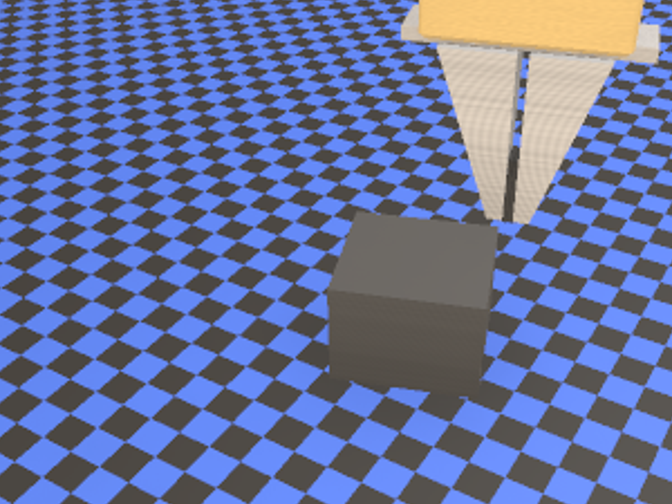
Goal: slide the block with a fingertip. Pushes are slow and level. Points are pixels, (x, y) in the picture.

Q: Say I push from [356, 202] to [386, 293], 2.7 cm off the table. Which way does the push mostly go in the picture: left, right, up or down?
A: down

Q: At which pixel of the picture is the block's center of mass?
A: [414, 301]

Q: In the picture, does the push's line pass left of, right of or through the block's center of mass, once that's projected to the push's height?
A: Left of it

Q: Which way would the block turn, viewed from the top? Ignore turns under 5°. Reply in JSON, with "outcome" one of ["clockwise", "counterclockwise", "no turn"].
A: {"outcome": "counterclockwise"}
